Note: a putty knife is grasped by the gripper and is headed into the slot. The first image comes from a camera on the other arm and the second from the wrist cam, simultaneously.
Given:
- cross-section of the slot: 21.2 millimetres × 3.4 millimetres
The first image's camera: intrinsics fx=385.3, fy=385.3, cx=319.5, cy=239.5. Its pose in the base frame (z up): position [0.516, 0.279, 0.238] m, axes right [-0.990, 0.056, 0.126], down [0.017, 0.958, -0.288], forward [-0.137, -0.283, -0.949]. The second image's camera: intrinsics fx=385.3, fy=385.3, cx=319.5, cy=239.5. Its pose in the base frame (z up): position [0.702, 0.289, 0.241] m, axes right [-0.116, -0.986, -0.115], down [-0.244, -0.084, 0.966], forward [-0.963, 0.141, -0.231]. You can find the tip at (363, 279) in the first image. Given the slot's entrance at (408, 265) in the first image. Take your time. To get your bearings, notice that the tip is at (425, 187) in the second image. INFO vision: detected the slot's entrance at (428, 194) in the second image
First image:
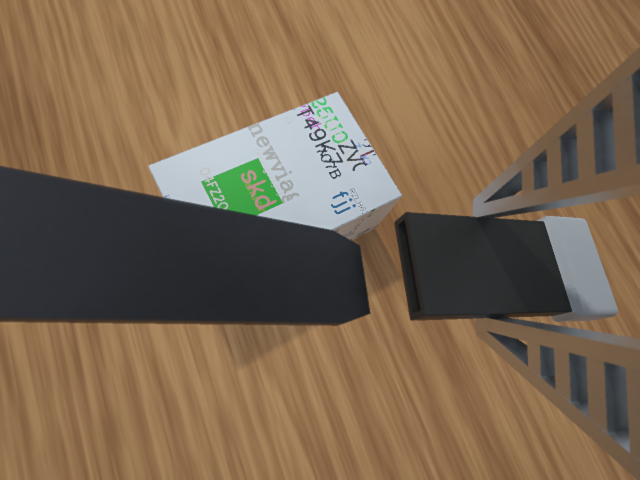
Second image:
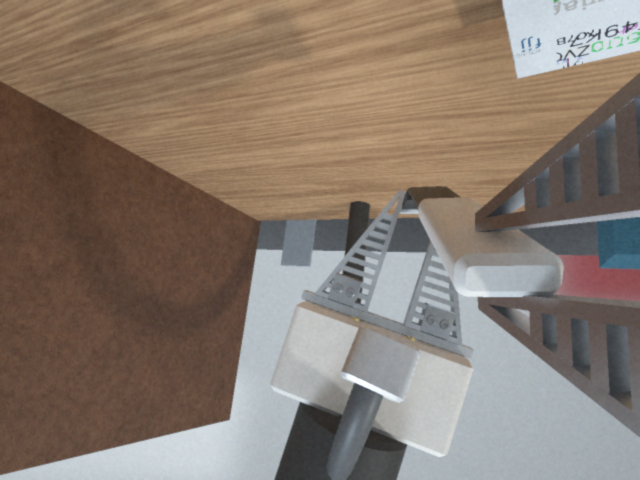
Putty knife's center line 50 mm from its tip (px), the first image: (107, 252)
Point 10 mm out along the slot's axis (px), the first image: (368, 264)
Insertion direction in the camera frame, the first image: [0.95, 0.04, 0.31]
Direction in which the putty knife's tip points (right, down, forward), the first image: [0.81, 0.14, 0.58]
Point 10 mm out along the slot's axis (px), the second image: (430, 191)
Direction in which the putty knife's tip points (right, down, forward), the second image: [0.14, -0.26, 0.96]
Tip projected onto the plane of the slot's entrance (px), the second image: (423, 191)
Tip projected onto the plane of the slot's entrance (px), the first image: (405, 279)
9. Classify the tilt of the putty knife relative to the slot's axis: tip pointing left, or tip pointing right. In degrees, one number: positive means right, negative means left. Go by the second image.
1
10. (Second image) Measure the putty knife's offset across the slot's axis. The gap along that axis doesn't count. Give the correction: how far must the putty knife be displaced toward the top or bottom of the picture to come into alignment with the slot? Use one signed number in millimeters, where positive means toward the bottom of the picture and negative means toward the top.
+2.1 mm
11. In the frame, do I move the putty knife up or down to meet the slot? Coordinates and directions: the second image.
down
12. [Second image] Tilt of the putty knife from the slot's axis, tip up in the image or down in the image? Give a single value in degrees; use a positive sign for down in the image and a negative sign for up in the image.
-18
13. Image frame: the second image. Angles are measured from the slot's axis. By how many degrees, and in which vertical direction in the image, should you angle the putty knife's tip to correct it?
18° down
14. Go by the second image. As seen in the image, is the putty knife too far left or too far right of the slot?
Too far left
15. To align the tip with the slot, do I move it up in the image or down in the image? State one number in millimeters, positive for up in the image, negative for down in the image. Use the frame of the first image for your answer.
3.2
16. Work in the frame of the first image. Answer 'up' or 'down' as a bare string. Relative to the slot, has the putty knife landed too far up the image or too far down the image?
down
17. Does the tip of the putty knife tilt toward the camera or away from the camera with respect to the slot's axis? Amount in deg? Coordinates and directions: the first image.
Away, 18 deg
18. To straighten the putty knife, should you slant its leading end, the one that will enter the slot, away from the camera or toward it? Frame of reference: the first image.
toward
